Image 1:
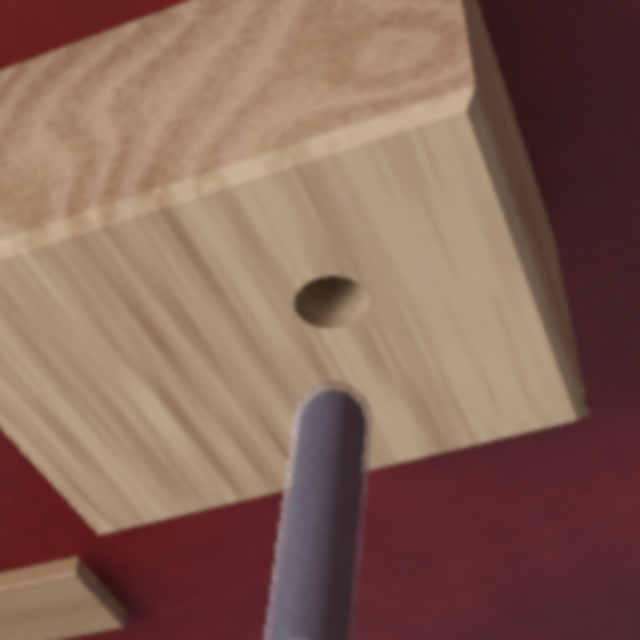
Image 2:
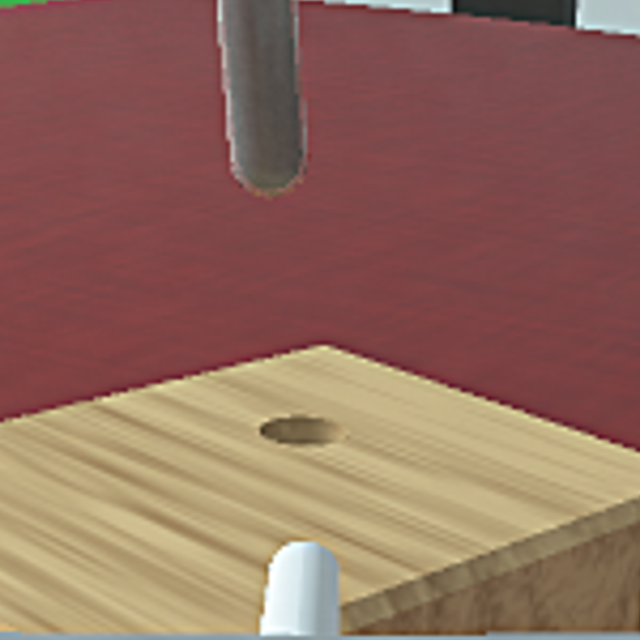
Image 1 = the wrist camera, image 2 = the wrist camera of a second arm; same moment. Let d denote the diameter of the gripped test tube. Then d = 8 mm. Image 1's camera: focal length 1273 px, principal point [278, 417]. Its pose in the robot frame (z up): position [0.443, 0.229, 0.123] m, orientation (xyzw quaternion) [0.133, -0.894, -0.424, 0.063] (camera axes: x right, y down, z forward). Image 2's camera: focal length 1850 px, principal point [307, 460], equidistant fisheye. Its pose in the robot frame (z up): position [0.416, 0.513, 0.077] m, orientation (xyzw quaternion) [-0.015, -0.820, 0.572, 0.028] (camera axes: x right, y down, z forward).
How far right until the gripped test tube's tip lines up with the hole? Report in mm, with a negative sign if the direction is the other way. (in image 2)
3.8
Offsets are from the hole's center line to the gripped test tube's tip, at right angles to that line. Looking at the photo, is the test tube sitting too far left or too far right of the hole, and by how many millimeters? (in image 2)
Too far left, 3.8 mm
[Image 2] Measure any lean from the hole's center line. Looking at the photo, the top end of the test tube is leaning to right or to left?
left
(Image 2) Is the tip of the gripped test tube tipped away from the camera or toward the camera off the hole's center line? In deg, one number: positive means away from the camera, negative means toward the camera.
2.2
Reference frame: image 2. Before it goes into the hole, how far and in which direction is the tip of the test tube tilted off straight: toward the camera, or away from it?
2.2° away from the camera
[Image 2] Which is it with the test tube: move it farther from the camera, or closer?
Move it closer to the camera, 9.3 mm.
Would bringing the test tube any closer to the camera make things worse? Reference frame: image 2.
No
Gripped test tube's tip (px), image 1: [336, 391]
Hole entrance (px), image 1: [331, 303]
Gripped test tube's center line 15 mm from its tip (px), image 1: [323, 508]
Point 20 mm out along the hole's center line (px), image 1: [336, 431]
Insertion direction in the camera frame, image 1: [0.00, -0.77, 0.63]
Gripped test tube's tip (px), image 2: [273, 195]
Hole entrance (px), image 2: [303, 431]
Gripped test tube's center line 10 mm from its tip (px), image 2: [265, 102]
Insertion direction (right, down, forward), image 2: [-0.03, 0.94, 0.34]
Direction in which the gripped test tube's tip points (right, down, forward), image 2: [0.08, 0.92, 0.38]
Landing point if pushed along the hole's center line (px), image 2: [268, 401]
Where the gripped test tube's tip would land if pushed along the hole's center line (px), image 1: [330, 242]
